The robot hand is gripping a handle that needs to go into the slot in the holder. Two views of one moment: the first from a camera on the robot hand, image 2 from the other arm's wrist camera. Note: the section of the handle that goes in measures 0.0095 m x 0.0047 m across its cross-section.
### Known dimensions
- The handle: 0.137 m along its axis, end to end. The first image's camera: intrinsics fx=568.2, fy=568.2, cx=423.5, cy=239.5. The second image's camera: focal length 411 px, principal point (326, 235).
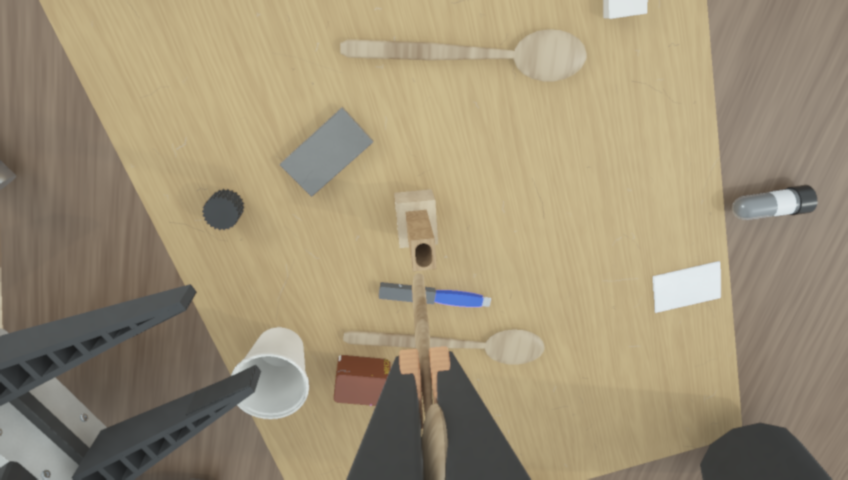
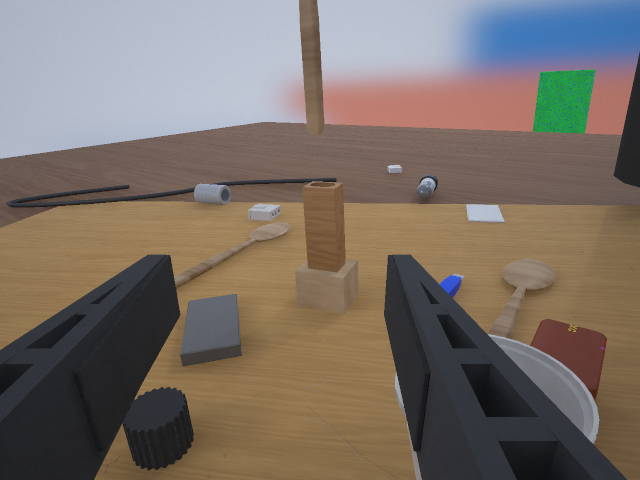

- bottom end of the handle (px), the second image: (316, 134)
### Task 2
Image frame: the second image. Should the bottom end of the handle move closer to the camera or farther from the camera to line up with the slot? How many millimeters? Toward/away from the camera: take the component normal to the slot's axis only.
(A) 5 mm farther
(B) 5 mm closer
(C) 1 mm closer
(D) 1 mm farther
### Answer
A
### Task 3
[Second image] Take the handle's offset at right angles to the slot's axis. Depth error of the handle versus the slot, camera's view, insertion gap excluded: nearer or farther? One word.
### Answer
nearer
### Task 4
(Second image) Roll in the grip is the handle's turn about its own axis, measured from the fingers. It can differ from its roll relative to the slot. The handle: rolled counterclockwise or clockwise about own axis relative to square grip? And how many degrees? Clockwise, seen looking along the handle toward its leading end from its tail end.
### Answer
clockwise, 14°
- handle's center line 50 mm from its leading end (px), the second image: (308, 15)
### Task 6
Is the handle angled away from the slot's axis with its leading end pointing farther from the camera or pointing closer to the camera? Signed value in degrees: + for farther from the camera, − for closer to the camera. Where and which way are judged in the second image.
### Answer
2
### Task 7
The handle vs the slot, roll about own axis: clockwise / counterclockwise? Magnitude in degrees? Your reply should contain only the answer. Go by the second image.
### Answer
clockwise, 14°
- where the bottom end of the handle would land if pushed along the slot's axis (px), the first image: (413, 256)
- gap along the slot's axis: 26 mm
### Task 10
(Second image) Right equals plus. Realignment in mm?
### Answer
2 mm
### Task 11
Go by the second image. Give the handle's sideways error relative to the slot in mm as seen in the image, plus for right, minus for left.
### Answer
-2 mm
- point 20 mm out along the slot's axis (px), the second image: (320, 144)
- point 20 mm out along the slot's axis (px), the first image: (427, 272)
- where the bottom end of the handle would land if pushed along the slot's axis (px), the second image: (319, 187)
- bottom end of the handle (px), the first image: (417, 278)
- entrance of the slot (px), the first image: (423, 255)
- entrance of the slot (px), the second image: (322, 184)
